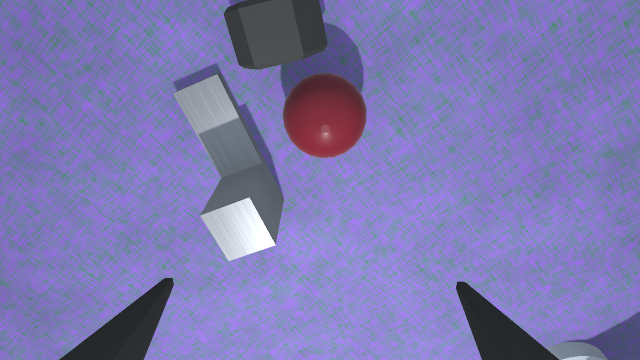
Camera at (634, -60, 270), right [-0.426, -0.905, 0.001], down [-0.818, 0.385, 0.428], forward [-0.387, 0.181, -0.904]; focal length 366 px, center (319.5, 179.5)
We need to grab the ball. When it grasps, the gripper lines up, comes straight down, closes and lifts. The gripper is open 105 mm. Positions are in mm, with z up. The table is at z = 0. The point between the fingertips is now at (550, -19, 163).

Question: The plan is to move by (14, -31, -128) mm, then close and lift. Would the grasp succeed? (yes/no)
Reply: yes

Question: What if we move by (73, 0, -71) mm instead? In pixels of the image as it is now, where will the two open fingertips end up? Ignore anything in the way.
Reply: (137, 67) and (361, 71)

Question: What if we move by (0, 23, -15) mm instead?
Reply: (140, 275) and (391, 278)

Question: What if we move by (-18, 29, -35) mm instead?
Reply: (171, 277) and (385, 280)

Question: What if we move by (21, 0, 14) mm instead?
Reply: (117, 264) and (453, 269)

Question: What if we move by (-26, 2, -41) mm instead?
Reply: (230, 263) and (440, 265)

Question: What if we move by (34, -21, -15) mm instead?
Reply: (181, 166) and (472, 171)

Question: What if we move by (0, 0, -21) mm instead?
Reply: (191, 246) and (439, 250)

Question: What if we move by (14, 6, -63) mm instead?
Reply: (191, 182) and (395, 185)
